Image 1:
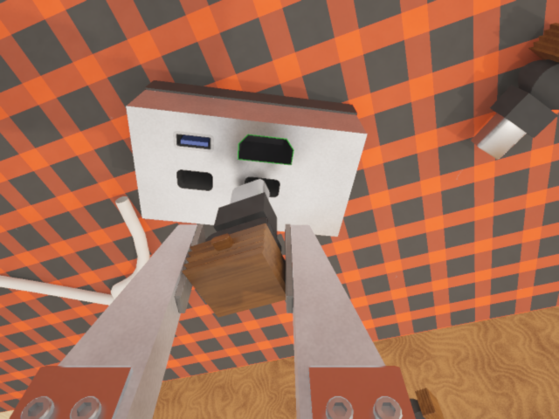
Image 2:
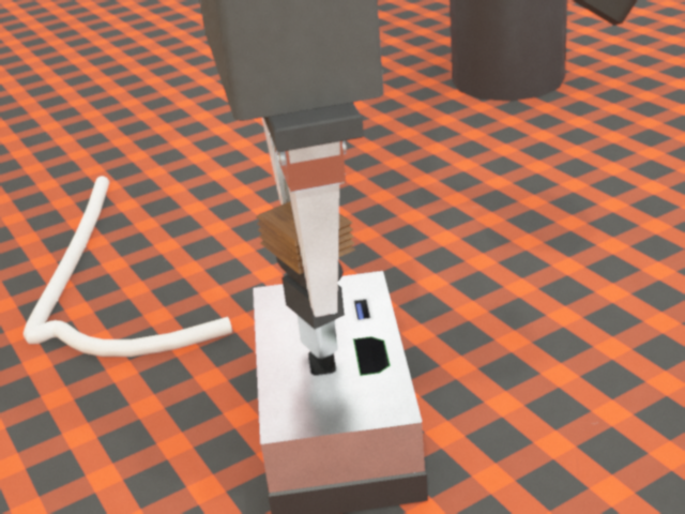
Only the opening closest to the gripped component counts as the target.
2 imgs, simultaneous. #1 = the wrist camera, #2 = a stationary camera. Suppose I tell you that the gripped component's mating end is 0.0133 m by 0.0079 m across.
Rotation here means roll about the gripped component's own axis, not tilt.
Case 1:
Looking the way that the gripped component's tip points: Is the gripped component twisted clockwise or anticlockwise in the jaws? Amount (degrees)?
anticlockwise, 21 degrees
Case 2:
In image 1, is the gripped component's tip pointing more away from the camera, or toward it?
away
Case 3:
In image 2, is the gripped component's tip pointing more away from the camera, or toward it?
away
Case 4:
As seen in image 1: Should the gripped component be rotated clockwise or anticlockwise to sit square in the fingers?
clockwise
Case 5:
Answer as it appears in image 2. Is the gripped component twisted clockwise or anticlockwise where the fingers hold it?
anticlockwise
